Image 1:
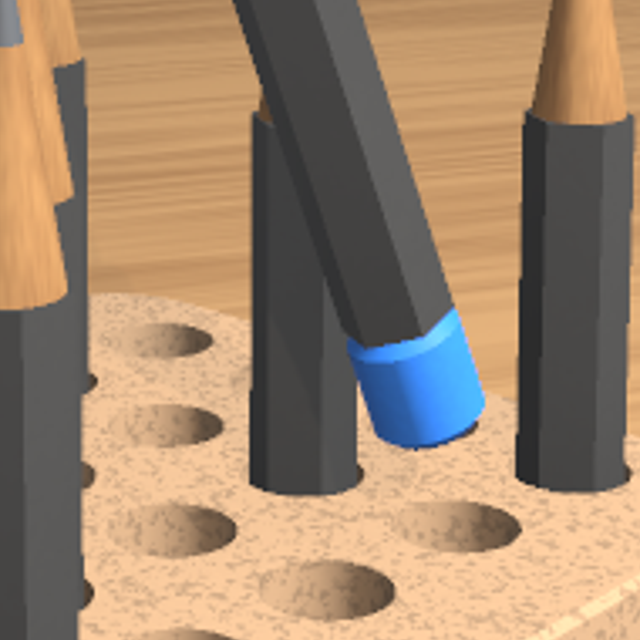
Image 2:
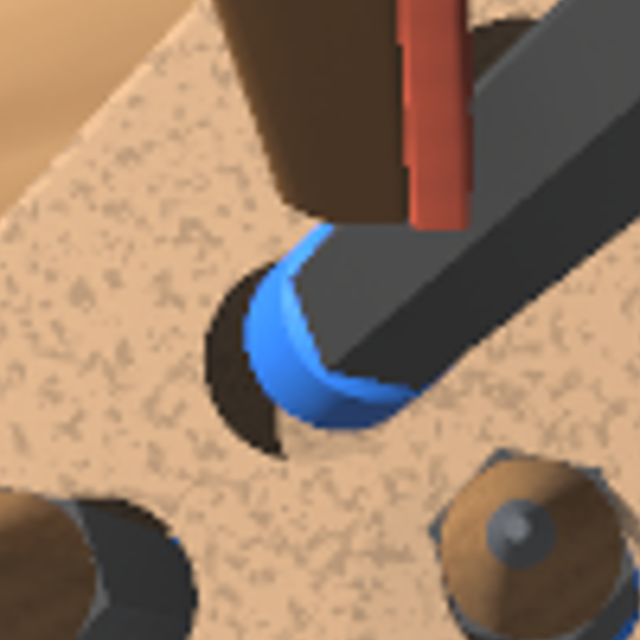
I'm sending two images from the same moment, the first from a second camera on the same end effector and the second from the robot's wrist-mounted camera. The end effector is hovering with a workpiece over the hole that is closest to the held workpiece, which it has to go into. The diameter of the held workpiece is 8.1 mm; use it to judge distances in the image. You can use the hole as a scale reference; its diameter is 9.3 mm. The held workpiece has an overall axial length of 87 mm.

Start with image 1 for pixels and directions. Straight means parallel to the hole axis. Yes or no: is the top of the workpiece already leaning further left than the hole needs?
yes

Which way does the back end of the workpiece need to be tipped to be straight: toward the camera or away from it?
The back end needs to be tipped away from the camera.

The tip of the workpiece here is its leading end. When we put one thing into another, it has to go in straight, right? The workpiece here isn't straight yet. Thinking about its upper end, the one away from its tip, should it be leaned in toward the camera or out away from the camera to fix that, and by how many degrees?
Out away from the camera, 9.3 degrees.

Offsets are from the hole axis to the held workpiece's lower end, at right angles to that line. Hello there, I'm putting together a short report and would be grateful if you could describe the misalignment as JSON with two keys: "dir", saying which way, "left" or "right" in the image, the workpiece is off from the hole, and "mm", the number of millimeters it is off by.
{"dir": "left", "mm": 1.7}

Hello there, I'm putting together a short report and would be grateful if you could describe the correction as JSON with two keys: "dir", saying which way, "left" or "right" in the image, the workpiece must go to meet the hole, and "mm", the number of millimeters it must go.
{"dir": "right", "mm": 1.7}
